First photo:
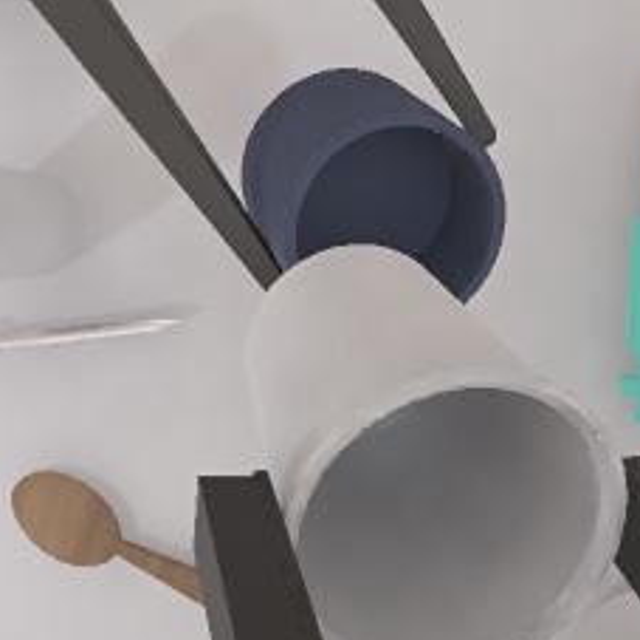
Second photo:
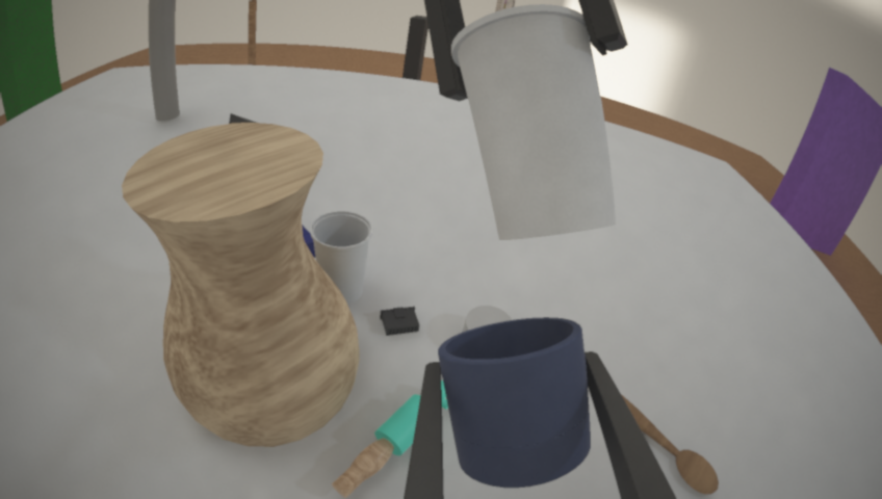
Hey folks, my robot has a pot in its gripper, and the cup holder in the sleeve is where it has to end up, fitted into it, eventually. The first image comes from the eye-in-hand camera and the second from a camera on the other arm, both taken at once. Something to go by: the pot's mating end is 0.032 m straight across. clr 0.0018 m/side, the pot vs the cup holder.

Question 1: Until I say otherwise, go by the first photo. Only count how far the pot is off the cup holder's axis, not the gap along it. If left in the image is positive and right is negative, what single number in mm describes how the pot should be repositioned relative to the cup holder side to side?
-14.7 mm
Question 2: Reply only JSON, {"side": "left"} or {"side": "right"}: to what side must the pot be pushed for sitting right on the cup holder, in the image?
{"side": "right"}
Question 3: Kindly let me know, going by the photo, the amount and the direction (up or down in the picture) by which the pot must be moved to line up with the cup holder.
Up, 9.4 mm
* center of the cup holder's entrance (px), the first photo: (397, 228)
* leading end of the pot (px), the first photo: (350, 346)
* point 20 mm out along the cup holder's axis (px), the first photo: (436, 269)
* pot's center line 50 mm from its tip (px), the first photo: (445, 518)
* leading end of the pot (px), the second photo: (557, 231)
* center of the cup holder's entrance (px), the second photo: (509, 336)
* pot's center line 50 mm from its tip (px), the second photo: (525, 57)
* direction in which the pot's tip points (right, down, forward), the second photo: [0.15, 0.99, 0.03]
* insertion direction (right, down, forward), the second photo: [0.17, 0.98, 0.01]
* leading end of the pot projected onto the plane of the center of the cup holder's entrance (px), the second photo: (571, 325)
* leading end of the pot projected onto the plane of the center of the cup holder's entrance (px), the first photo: (309, 284)
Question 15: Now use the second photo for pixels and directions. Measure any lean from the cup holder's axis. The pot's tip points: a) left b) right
a
